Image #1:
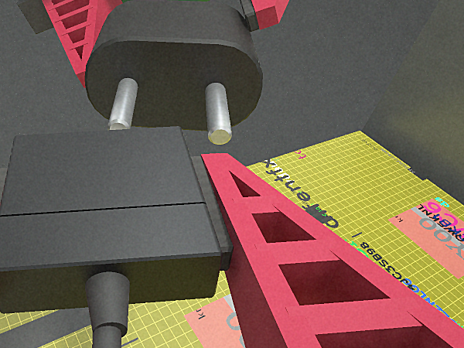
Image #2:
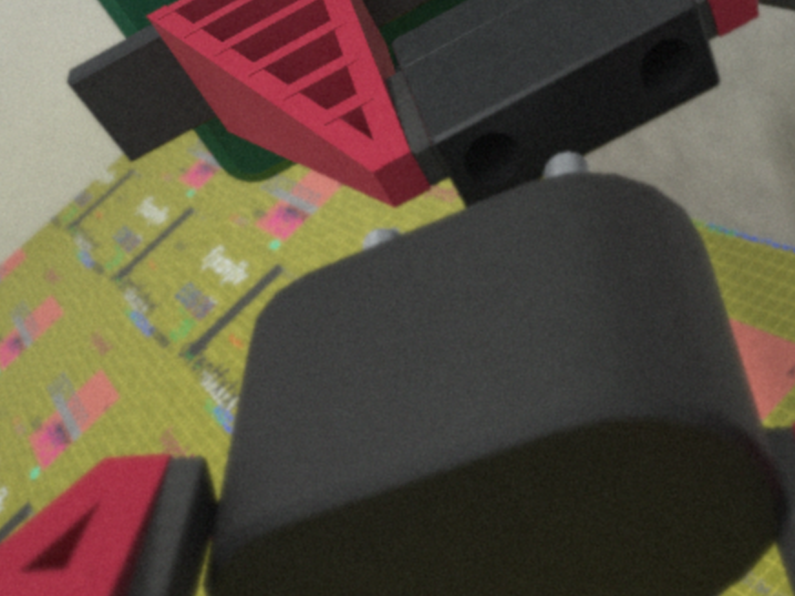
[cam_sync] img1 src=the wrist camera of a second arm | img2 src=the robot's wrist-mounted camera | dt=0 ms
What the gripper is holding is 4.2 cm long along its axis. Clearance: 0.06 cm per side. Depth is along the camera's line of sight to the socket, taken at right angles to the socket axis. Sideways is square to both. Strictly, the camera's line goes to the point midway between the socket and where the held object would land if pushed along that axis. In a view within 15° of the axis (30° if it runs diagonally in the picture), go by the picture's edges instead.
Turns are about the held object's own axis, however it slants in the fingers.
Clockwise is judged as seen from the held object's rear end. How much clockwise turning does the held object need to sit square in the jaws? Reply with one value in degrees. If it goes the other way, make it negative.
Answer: 23

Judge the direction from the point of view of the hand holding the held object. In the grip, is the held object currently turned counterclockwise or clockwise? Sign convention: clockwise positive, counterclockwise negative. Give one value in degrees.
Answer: -23

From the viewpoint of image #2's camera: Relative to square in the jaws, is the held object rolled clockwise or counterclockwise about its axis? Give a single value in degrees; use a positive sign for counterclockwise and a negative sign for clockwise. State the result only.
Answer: 23
